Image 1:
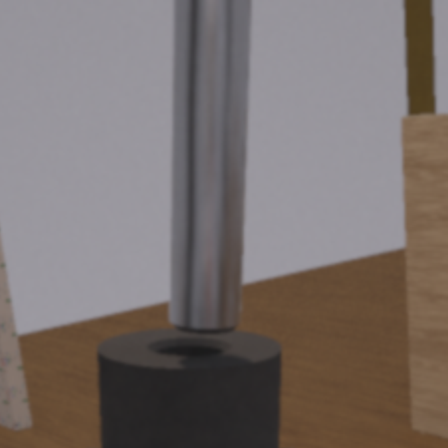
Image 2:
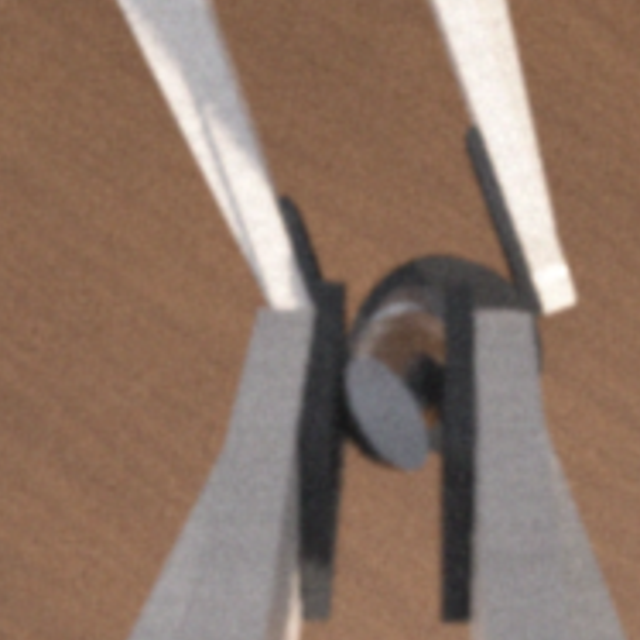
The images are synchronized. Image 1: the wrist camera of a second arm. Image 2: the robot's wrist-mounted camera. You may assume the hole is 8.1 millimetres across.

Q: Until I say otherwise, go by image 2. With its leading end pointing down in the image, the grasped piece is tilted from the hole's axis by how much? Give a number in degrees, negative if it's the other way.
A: -1
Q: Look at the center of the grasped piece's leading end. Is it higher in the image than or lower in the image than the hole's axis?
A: higher
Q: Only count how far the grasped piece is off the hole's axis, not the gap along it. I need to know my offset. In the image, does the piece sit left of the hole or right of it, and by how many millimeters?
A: Left of it, 3.2 mm
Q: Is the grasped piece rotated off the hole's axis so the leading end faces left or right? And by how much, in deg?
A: 1° right
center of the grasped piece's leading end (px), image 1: (205, 328)
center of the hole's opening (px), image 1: (189, 346)
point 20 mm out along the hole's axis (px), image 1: (188, 158)
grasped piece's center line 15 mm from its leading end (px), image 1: (208, 183)
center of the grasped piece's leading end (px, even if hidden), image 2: (414, 322)
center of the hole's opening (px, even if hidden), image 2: (444, 355)
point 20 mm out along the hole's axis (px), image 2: (447, 367)
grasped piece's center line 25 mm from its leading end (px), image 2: (409, 338)
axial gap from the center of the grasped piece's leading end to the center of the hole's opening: 2.9 mm
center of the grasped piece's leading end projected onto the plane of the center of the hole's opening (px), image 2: (413, 320)
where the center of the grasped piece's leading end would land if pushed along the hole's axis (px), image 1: (205, 355)
